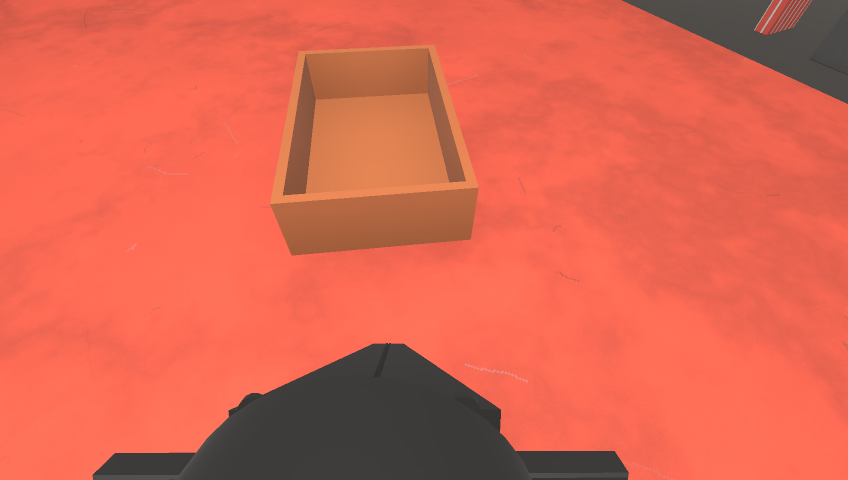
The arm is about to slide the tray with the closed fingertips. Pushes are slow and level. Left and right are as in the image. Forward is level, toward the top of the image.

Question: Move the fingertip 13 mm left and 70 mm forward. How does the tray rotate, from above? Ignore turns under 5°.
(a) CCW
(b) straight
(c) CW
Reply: b
